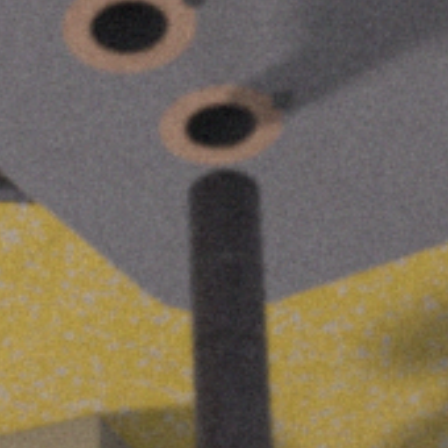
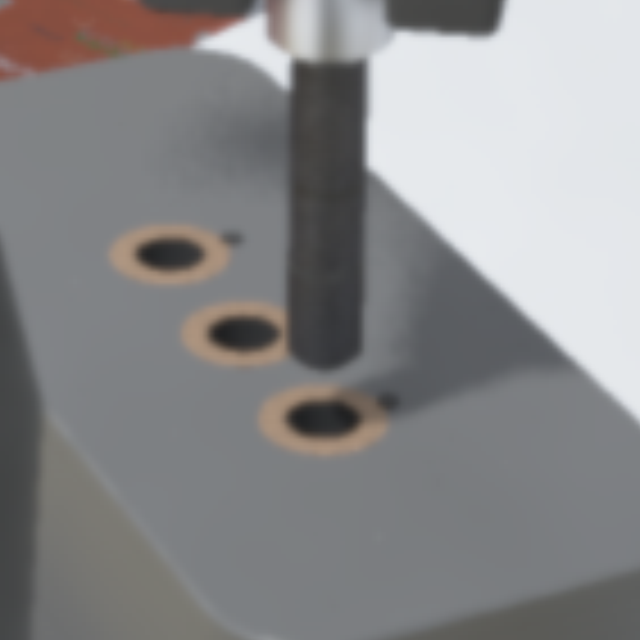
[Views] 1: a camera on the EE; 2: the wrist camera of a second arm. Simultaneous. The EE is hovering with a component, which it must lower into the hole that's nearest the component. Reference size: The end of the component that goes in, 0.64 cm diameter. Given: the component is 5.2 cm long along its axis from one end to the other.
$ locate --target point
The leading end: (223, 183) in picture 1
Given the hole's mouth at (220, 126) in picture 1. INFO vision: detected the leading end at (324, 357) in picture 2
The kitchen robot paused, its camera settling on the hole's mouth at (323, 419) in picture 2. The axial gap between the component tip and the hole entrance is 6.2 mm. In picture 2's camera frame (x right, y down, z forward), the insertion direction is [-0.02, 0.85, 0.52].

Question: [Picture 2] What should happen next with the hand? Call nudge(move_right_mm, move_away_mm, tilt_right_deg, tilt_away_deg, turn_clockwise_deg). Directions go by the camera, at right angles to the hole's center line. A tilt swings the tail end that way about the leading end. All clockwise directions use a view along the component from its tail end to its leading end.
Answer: nudge(0.0, 0.0, 0, 0, 0)
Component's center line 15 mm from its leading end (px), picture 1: (229, 332)
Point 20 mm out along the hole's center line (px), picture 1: (229, 319)
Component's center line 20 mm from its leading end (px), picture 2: (328, 144)
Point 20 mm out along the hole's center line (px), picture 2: (327, 211)
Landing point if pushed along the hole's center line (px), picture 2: (323, 419)
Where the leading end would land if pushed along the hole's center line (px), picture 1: (220, 126)
